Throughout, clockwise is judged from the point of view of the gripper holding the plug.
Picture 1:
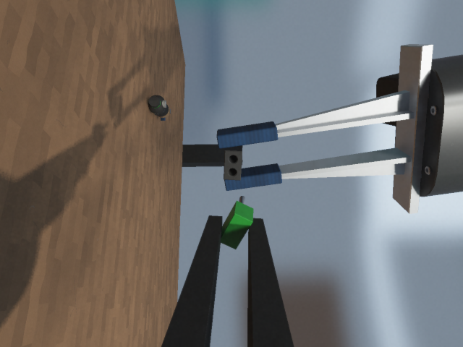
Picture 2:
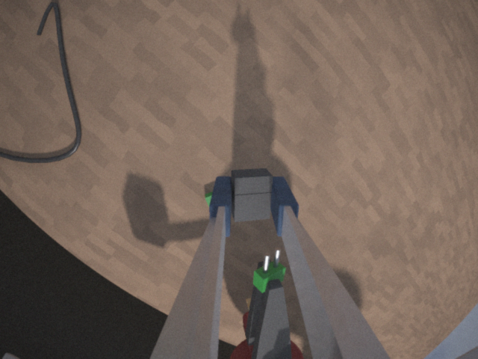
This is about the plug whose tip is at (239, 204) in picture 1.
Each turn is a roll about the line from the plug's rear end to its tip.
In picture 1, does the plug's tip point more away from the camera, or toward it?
away
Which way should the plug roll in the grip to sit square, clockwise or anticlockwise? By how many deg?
anticlockwise, 23°
